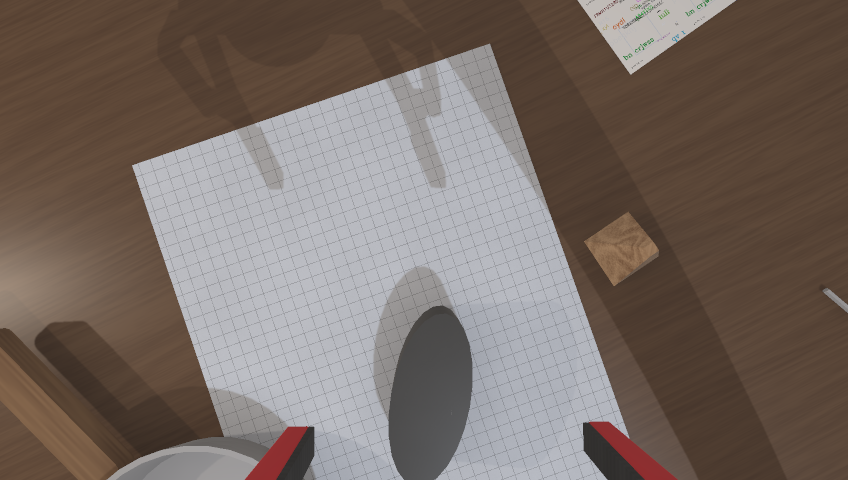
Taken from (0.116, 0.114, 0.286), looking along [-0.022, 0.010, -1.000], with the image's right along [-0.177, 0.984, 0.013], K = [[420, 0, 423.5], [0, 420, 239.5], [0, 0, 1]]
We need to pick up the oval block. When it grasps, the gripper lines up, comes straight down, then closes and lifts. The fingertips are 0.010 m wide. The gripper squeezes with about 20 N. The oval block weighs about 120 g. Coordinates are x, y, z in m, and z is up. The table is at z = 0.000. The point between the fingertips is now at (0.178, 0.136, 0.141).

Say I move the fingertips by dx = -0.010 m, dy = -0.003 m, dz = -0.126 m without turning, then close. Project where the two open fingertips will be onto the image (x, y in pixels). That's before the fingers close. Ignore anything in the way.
(362, 334) and (505, 332)

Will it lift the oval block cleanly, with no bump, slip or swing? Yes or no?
Yes

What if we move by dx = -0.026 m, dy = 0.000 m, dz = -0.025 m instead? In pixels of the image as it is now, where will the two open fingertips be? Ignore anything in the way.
(342, 347) and (569, 344)

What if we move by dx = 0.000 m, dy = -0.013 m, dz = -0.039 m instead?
(307, 394) and (518, 390)

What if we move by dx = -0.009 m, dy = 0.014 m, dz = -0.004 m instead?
(361, 416) and (621, 412)
